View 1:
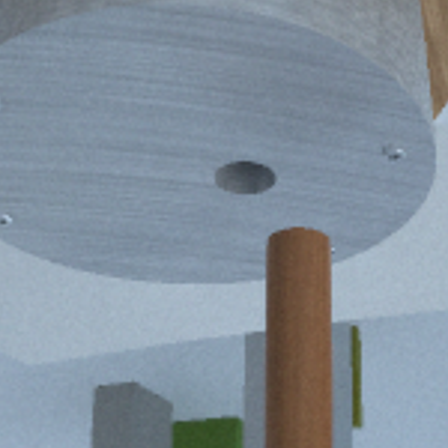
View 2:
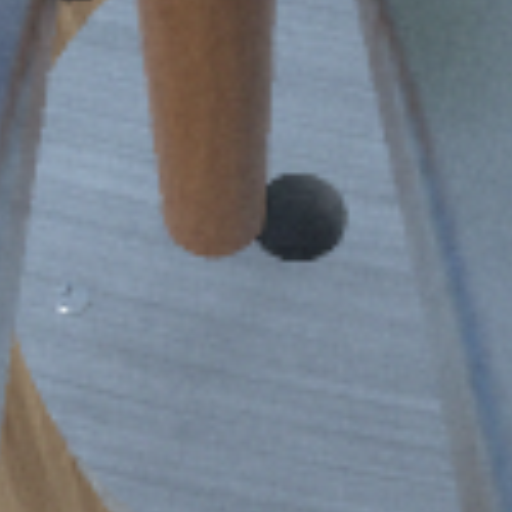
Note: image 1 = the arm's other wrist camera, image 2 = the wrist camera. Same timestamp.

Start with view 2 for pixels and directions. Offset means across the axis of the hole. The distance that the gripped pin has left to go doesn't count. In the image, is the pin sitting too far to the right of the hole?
No

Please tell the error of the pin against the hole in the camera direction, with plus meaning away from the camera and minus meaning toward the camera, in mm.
-6.0 mm

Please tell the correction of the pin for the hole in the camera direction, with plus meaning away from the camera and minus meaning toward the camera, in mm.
+6.0 mm

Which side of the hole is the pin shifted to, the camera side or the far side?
The camera side, 6.0 mm.
